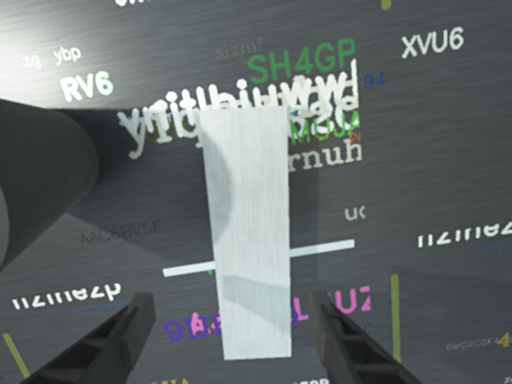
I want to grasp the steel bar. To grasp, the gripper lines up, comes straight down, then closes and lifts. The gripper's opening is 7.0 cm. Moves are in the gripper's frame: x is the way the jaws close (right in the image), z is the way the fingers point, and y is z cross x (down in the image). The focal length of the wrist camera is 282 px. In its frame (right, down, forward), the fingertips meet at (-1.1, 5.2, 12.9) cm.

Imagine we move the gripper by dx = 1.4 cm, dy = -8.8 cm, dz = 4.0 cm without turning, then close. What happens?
It swings in the fingers, since they grip too far from its center of mass.

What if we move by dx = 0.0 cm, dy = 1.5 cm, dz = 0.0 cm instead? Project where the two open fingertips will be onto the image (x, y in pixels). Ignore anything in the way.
(158, 332) and (306, 330)

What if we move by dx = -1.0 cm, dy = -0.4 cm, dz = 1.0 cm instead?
(140, 285) and (285, 283)
